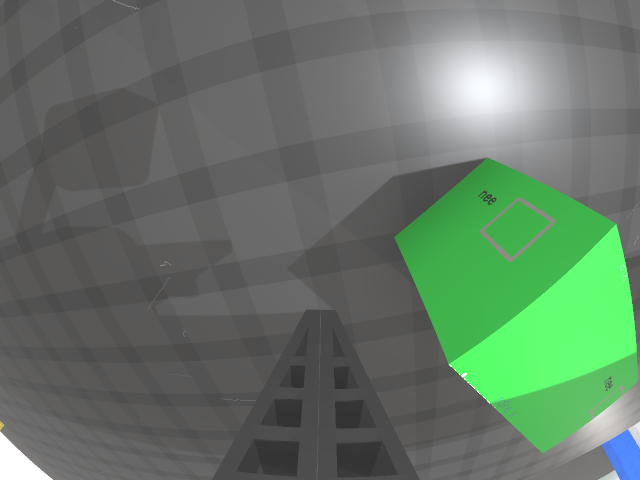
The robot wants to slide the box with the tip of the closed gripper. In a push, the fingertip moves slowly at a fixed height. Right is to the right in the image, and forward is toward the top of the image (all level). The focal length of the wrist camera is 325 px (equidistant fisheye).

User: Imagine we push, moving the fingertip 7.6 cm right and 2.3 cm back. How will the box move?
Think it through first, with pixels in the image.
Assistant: The push goes from [320, 318] to [535, 358].
In the image, it goes mostly right.
The center of mass is at [530, 314]. Projected to the push's height, it's at [564, 360].
The push's line passes through the center of mass.
Pushing right, through the center of mass, slides it with almost no turn.
Answer: It slides along with almost no turn.
